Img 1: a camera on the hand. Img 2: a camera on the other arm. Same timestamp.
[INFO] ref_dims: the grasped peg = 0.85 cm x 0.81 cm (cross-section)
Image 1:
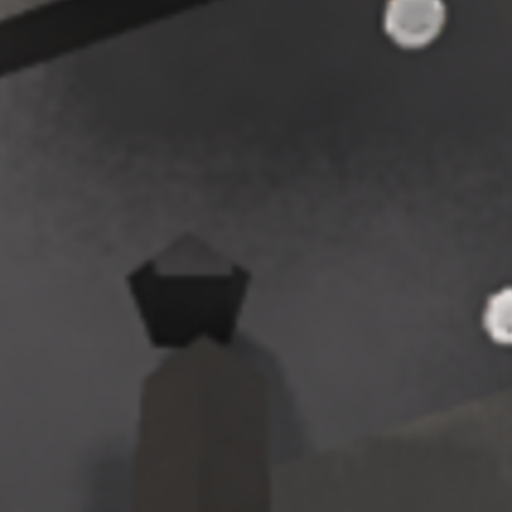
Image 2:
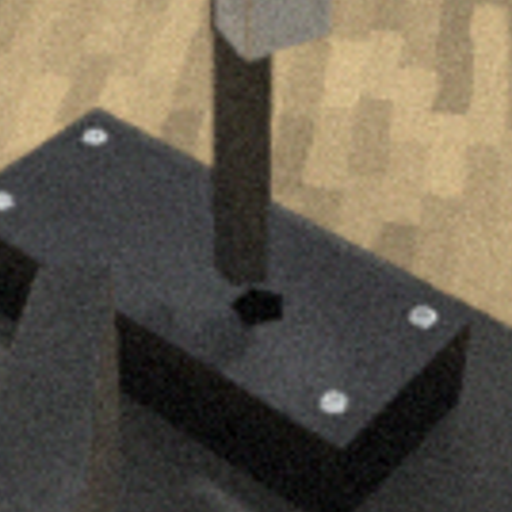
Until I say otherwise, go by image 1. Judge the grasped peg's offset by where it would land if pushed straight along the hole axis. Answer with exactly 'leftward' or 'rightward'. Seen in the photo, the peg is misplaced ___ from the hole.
rightward
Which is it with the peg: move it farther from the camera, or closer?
Move it closer to the camera, 3.5 mm.
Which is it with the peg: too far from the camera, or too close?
Too far from the camera, 3.5 mm.
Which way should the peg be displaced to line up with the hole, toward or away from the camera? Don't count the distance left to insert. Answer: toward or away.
toward
